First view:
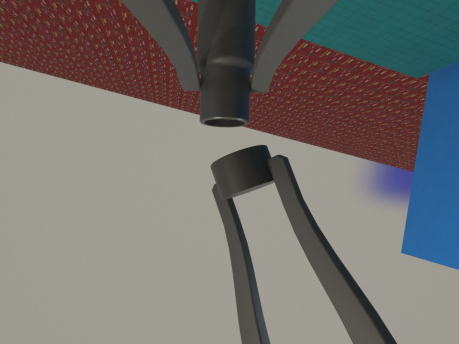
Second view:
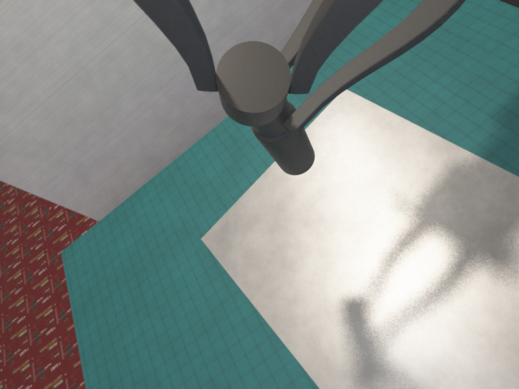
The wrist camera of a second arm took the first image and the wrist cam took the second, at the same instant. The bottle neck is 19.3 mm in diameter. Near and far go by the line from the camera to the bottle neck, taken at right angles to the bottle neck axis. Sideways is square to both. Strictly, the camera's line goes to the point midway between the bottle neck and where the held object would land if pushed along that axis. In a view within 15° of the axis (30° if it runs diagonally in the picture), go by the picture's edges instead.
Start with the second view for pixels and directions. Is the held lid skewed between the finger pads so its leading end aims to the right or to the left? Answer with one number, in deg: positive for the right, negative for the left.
0
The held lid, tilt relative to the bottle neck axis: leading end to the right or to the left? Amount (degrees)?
13 degrees left
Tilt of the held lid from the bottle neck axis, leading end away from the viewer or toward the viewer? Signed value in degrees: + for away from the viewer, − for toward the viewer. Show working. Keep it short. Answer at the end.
Leading end at [253, 94]
10 mm back along its center line: [253, 82]
If it were straight, that would be at [243, 79]
The difference has a component of 7.0 px toward the viewer
At about 2.42 px/mm, that's 7.0 / 2.42 = 2.9 mm
Its back end leans asin(2.9 / 10) = 17° that way, so its leading end points away from the viewer
Answer: 17
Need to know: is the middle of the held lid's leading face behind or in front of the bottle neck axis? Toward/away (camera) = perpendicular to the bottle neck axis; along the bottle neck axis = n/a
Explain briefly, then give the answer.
The second view: leading end at [253, 94], bottle neck at [259, 96]
The first view: leading end at [238, 156], bottle neck at [224, 123]
Let g be the gap along the axis, d the offset away from the second view's camera, and s the offset to the right in the second view
s ≈ -1.7 mm
In the second view it looks 1.8 mm out along the axis: 0.58 g + 0.81 d + 0.01 s = 1.8
In the first view it looks 13.1 mm out along the axis: 0.98 g - 0.06 d - 0.18 s = 13.1
Solving: g = 12.6 mm, d = -6.8 mm
Answer: in front
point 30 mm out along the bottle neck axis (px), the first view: [222, 200]
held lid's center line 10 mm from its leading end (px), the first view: [246, 179]
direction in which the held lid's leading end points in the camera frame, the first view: [-0.33, -0.93, 0.14]
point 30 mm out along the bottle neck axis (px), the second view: [230, 48]
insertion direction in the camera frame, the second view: [0.31, 0.24, 0.92]
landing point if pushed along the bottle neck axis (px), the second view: [263, 111]
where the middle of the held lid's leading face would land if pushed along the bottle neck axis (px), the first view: [239, 125]
